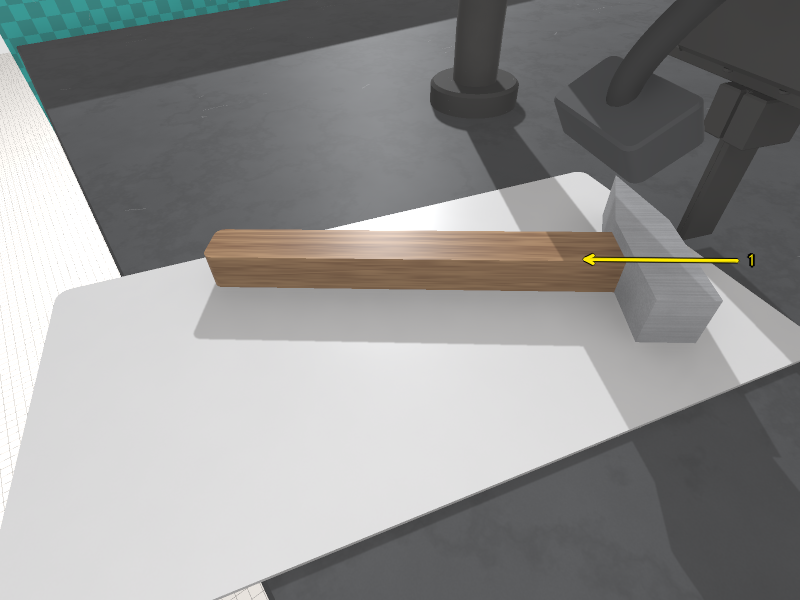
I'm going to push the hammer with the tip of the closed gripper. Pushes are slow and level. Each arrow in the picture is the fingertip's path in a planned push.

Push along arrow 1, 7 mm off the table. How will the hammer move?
It slides, and turns counterclockwise by about 25° (seen from above).
